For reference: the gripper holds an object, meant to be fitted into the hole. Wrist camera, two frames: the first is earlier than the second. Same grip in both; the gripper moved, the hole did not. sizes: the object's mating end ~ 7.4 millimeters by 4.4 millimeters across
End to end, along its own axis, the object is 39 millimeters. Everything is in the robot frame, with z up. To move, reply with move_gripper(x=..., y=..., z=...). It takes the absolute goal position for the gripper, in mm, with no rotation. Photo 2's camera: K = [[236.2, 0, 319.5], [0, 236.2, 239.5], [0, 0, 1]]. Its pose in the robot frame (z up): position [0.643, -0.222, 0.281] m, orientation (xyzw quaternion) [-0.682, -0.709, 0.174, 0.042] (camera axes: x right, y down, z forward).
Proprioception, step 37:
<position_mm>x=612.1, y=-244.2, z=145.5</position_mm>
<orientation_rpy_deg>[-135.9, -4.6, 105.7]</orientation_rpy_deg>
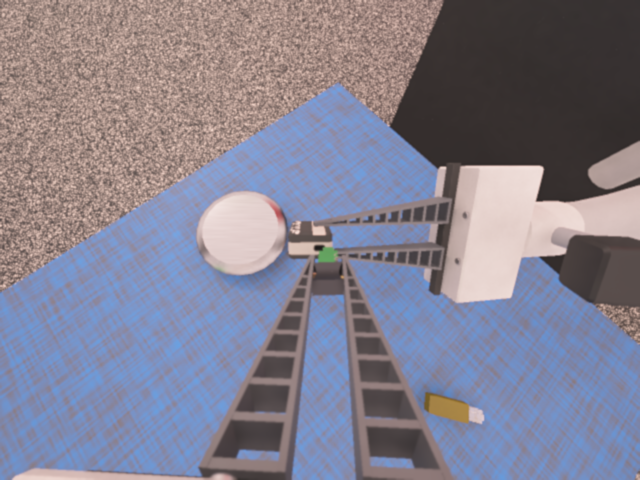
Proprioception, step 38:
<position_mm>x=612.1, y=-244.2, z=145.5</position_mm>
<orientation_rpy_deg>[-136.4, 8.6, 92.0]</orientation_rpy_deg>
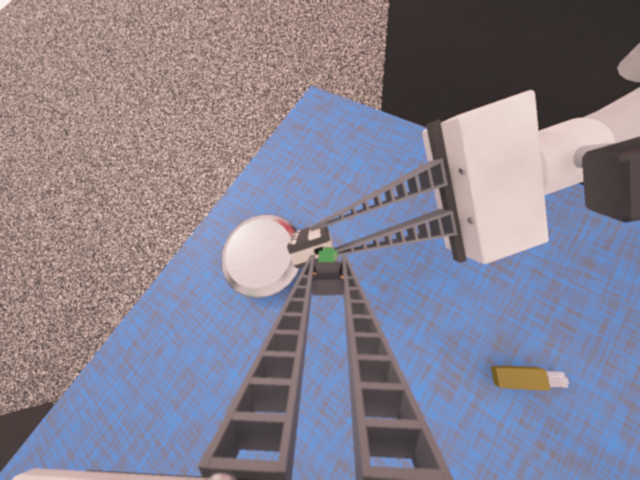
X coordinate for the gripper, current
612.1 mm
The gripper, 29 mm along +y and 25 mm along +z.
move_gripper(x=612.1, y=-215.2, z=170.5)
